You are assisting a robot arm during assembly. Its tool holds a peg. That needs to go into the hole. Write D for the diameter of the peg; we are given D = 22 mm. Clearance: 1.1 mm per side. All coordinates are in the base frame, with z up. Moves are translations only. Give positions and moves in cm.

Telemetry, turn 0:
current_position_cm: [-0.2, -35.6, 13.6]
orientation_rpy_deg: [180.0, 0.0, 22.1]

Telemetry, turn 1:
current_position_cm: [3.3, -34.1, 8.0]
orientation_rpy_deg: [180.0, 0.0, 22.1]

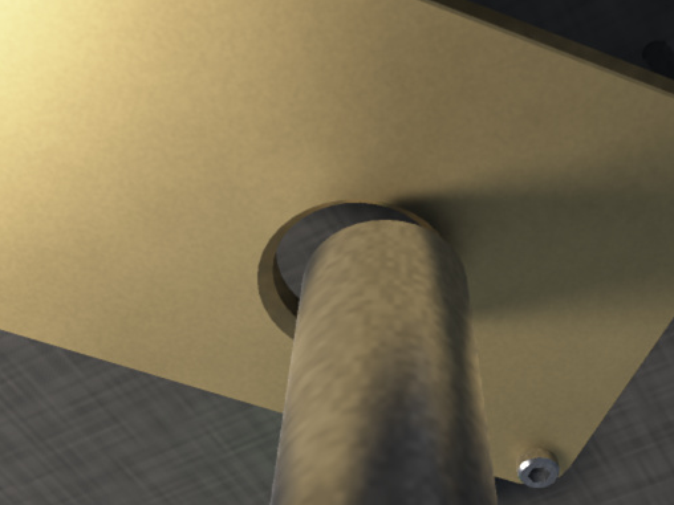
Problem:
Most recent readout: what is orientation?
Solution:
[180.0, 0.0, 22.1]

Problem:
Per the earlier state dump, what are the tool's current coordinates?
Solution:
[3.3, -34.1, 8.0]

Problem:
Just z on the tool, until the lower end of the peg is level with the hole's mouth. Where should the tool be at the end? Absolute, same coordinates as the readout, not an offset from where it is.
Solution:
[3.3, -34.1, 7.7]
